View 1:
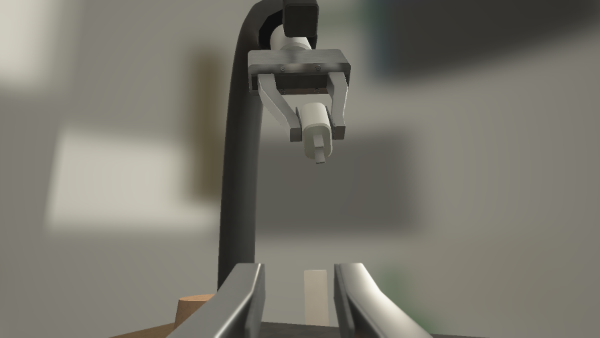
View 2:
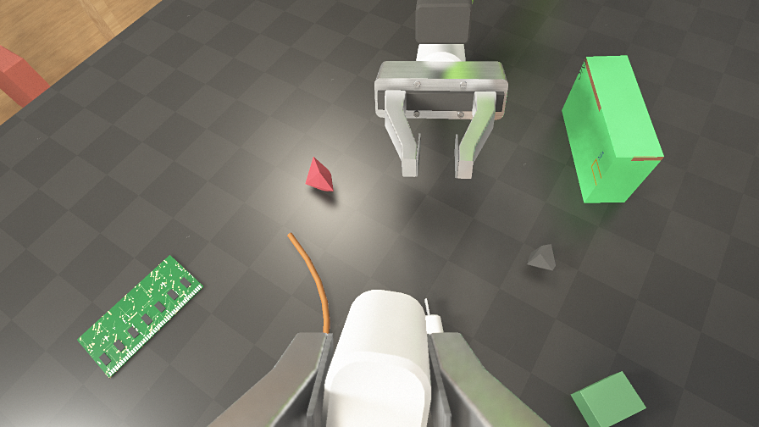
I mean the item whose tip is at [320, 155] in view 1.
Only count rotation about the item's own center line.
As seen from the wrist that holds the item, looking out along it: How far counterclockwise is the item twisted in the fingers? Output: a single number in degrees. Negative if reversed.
-7
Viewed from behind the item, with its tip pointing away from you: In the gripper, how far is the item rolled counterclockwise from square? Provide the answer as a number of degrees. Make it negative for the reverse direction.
-7
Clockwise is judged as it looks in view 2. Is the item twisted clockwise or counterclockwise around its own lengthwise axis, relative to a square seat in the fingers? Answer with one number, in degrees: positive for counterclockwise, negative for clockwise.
-7
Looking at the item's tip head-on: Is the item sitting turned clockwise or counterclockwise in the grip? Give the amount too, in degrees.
counterclockwise, 7°
